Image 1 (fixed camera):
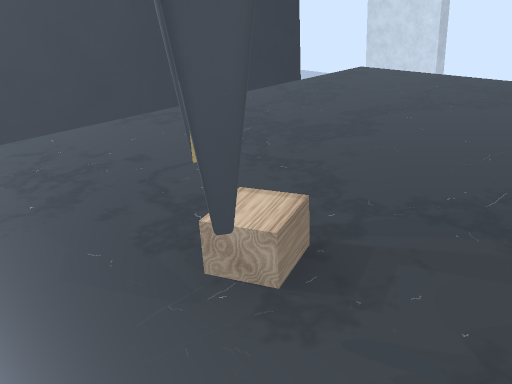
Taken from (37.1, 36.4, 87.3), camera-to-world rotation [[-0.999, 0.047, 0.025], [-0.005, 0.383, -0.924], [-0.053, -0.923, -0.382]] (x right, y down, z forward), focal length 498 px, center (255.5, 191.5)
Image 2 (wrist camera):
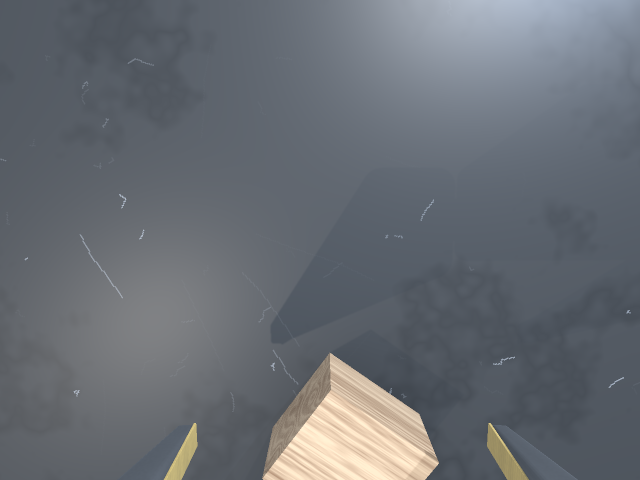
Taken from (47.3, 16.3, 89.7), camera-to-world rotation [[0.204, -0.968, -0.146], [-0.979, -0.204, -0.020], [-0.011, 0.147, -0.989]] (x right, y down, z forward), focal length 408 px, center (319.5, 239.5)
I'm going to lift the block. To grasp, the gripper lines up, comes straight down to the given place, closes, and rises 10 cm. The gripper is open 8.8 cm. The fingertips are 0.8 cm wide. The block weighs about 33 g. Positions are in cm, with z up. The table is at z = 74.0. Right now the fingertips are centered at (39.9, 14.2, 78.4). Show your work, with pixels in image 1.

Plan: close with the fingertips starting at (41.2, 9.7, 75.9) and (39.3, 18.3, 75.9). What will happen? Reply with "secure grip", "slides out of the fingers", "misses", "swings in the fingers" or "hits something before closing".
Open fingertips: (198, 201) and (219, 279)
Their height above the table: 1.9 cm
Way in: clear.
The fingers overlap it by 1.1 cm from their tips.
They meet a corner or a slope.
That's too steep for friction to hold.
Answer: slides out of the fingers
